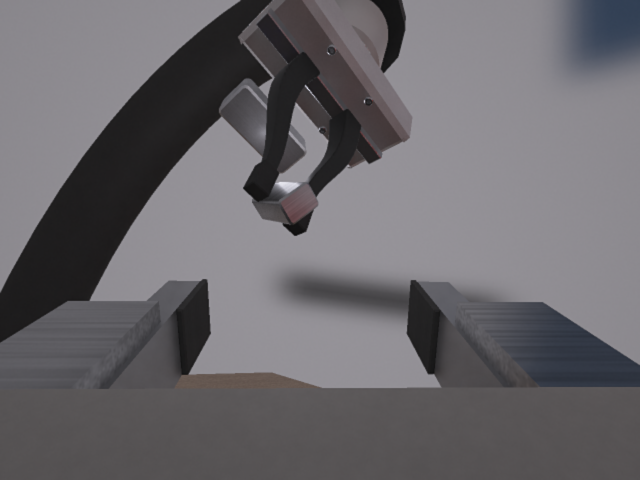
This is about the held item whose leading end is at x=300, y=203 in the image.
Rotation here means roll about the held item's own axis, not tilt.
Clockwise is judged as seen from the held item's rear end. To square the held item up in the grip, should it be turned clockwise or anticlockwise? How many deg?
17 deg clockwise
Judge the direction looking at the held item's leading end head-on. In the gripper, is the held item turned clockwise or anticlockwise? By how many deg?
17 deg clockwise
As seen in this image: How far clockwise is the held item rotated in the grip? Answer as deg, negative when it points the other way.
17
